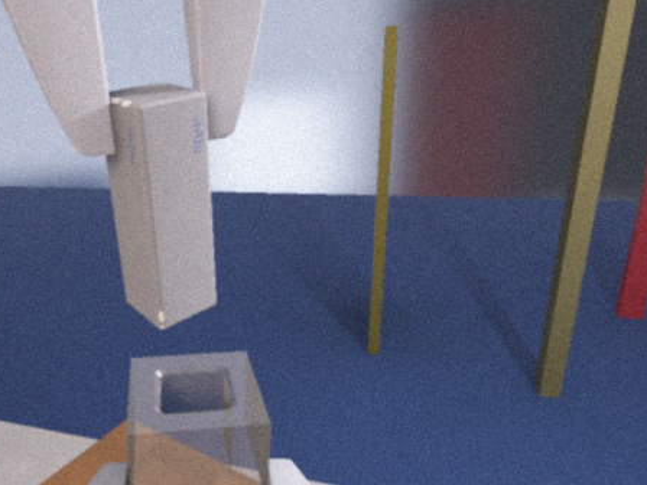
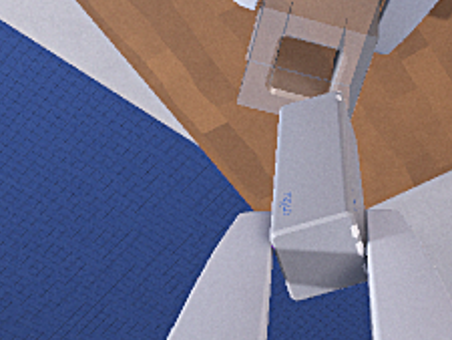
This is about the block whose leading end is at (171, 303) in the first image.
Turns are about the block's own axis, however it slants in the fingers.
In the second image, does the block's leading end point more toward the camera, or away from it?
away
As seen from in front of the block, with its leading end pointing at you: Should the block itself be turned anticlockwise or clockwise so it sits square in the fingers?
anticlockwise
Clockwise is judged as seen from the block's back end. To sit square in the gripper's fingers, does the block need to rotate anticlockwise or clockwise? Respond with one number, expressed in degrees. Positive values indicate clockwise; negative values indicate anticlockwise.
16
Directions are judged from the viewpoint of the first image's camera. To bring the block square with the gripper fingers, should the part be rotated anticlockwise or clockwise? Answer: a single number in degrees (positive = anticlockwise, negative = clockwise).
-16
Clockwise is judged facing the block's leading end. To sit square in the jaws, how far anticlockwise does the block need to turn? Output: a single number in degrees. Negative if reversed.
16
